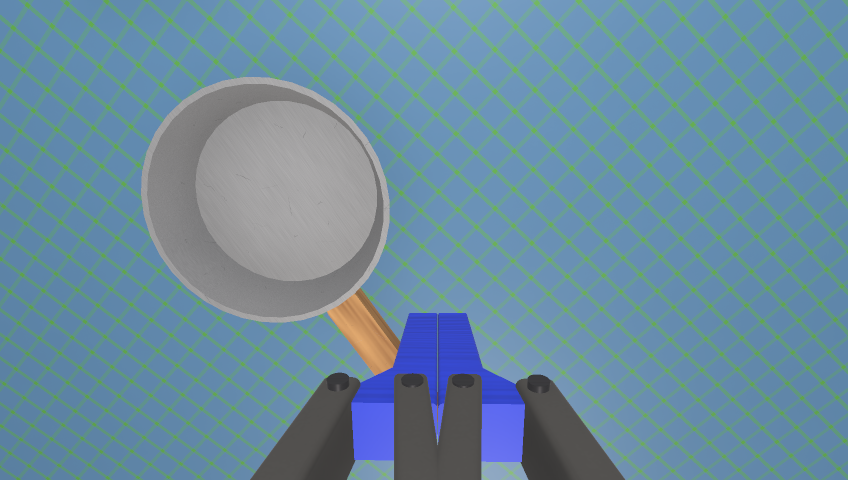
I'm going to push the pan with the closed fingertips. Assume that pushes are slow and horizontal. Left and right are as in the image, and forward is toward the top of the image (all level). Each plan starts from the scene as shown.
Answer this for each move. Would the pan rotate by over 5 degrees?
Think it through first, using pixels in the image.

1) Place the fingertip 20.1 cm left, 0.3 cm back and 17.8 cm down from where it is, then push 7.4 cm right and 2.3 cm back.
Center of mass: [287, 208]
Path: [126, 210] to [243, 245]
Looking along the push, its line passes 3.4 cm right of the center of mass.
Pushing on the right turns it counterclockwise.
Answer: Yes

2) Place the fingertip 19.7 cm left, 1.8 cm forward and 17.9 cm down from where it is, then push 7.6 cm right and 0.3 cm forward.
Center of mass: [287, 208]
Path: [128, 177] to [246, 172]
Looking along the push, its line passes 2.3 cm left of the center of mass.
Pushing on the left turns it clockwise.
Answer: Yes

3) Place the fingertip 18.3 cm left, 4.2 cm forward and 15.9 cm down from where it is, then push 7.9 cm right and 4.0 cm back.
Center of mass: [287, 208]
Path: [125, 141] to [265, 209]
Looking along the push, its line passes 0.2 cm right of the center of mass.
That leaves almost no lever to turn it.
Answer: No

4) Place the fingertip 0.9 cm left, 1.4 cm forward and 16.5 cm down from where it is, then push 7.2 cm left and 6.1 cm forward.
Center of mass: [287, 208]
Path: [422, 189] to [296, 82]
Looking along the push, its line passes 6.6 cm right of the center of mass.
Pushing on the right turns it counterclockwise.
Answer: Yes

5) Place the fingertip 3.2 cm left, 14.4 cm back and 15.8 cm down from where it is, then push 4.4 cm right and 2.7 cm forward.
Center of mass: [287, 208]
Path: [389, 421] to [455, 386]
Looking along the push, its line passes 15.5 cm right of the center of mass.
Pushing on the right turns it counterclockwise.
Answer: Yes
